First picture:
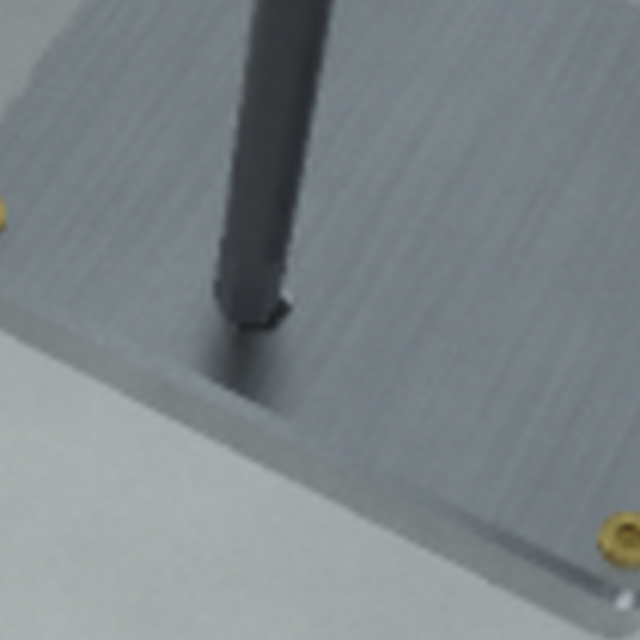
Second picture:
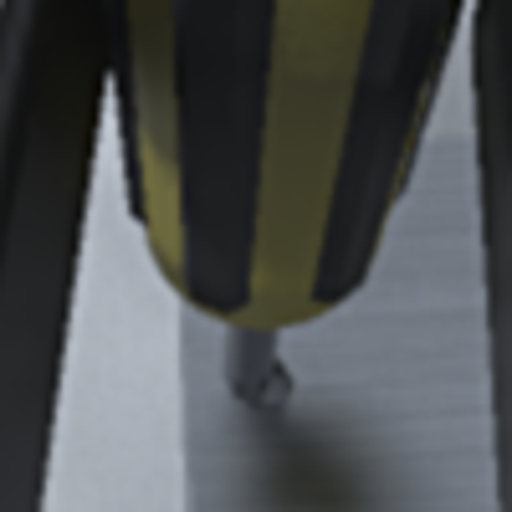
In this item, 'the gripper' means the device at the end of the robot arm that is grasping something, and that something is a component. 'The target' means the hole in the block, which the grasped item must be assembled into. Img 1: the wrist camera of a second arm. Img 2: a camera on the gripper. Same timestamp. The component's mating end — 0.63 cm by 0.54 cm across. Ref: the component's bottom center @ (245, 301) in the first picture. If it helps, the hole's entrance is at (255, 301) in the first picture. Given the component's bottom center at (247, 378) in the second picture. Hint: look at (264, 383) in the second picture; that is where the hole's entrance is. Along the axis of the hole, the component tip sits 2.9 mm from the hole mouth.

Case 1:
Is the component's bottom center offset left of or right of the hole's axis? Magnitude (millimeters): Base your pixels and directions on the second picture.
2.1 mm left

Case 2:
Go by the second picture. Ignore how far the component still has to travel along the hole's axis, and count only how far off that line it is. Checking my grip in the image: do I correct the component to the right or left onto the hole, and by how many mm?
Right, 2.1 mm

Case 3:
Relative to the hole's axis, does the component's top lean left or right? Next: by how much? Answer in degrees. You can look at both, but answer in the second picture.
5 deg right
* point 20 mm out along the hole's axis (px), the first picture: (269, 185)
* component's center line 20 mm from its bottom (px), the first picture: (267, 169)
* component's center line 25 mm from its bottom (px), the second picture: (252, 326)
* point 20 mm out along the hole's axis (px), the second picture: (256, 345)
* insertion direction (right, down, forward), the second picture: [0.00, 0.49, 0.87]
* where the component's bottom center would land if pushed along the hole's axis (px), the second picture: (248, 383)
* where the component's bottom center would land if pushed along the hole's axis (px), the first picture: (244, 316)
